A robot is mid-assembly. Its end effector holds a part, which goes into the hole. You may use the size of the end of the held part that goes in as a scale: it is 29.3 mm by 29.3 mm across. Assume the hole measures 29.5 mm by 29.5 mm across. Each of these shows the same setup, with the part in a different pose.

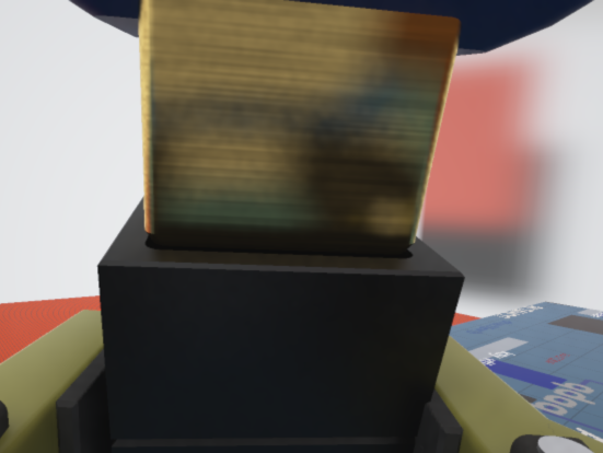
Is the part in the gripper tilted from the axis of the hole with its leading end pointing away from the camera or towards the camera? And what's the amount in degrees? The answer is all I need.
0 deg
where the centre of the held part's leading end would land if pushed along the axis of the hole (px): (270, 214)
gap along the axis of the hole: 0.2 mm

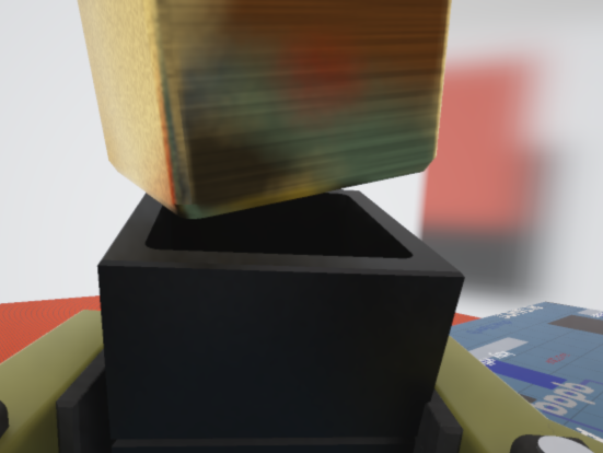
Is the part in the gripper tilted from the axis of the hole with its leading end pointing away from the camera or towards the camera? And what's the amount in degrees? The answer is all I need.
away, 1 deg
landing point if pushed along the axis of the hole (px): (252, 224)
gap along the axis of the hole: 6.8 mm

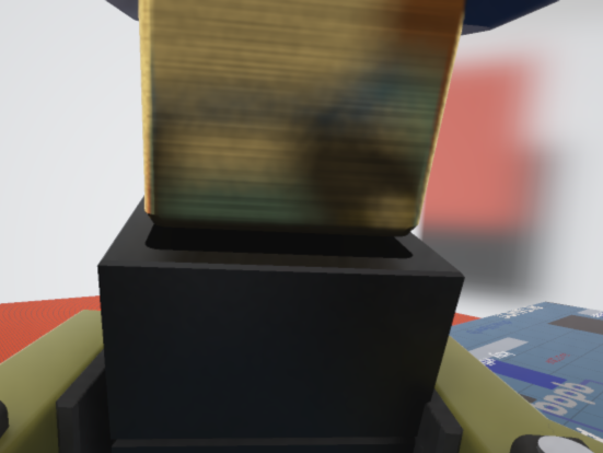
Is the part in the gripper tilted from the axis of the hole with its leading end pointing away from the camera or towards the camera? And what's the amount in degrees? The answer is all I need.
0 deg
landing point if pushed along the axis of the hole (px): (270, 214)
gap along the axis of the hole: 2.2 mm

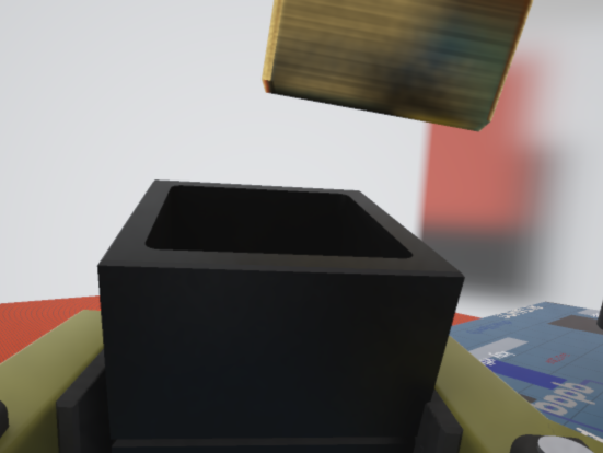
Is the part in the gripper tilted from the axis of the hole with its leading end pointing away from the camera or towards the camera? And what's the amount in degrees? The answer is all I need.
towards, 1 deg
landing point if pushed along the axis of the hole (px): (343, 196)
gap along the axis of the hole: 13.8 mm

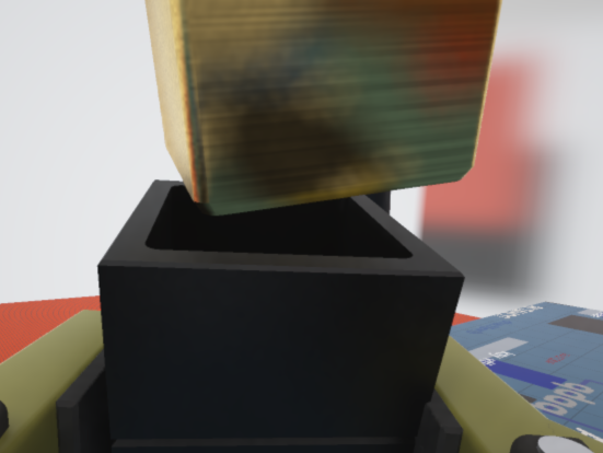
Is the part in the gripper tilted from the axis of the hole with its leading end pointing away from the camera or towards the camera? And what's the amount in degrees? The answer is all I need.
away, 4 deg
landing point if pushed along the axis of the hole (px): (290, 221)
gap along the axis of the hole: 7.3 mm

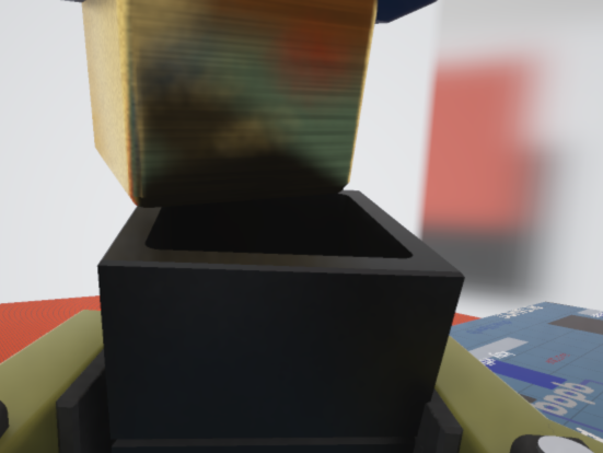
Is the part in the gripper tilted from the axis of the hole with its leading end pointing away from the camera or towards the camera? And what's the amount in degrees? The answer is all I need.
away, 3 deg
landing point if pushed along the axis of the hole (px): (212, 197)
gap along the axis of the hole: 3.8 mm

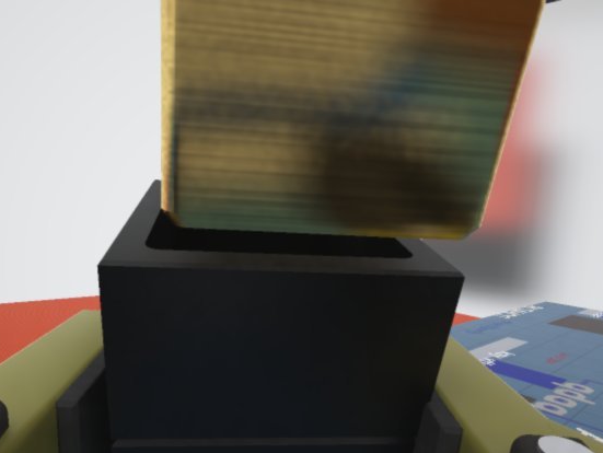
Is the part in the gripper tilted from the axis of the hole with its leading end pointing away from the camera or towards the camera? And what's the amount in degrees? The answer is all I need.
0 deg
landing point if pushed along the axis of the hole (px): (295, 231)
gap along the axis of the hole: 4.5 mm

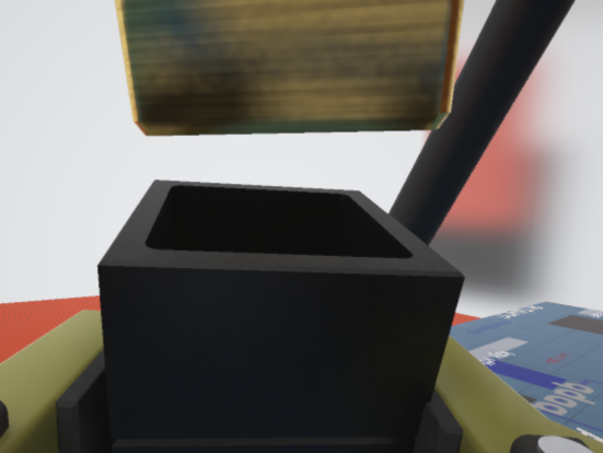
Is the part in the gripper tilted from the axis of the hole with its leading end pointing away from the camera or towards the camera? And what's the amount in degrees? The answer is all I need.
away, 1 deg
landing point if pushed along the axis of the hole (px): (286, 220)
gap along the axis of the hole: 12.8 mm
